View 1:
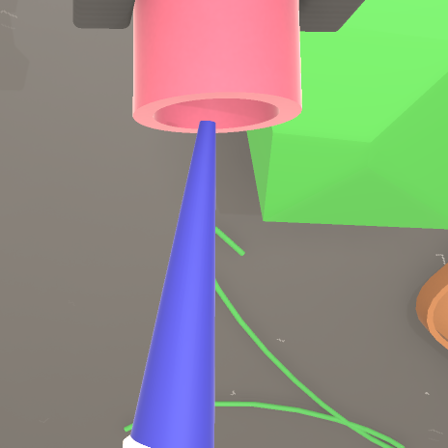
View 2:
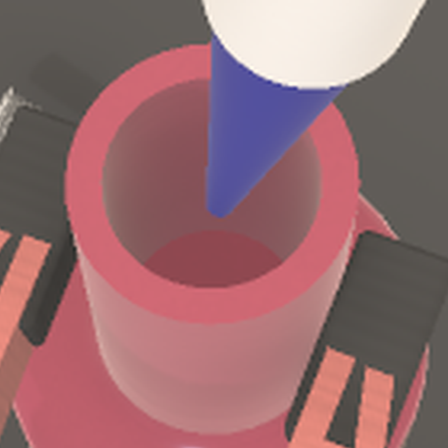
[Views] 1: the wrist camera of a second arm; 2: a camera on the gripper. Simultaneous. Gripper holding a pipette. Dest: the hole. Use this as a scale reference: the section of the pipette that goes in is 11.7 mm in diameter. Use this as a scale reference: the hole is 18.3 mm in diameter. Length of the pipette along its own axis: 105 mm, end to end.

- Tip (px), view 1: (207, 122)
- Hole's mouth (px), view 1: (215, 115)
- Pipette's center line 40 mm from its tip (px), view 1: (176, 400)
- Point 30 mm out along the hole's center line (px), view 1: (217, 319)
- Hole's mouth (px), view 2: (211, 182)
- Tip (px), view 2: (219, 203)
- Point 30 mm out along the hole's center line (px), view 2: (208, 54)
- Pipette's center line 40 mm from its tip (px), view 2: (293, 25)
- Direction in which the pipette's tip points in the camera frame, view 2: [-0.02, 0.20, 0.98]
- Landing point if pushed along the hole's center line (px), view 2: (220, 209)
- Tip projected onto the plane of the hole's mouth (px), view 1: (207, 111)

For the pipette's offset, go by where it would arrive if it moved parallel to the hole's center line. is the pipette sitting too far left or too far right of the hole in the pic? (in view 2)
too far right

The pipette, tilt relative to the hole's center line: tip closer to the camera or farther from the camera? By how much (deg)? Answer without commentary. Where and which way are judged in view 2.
0 degrees

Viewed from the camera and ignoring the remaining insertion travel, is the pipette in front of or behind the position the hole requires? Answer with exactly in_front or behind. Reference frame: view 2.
in_front

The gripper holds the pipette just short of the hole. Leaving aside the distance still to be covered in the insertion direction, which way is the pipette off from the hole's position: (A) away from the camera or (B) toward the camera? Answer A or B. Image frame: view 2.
B

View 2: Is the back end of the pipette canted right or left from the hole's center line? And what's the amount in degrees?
Right, 7 degrees

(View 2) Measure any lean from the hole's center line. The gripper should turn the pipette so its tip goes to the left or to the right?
So the tip goes to the right.

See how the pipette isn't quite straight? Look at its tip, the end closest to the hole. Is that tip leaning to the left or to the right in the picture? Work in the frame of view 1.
Right

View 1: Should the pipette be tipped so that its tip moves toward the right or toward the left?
Its tip should move toward the left.

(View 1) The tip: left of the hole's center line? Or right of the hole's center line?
Left

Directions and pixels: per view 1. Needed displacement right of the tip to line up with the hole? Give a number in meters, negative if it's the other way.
0.001
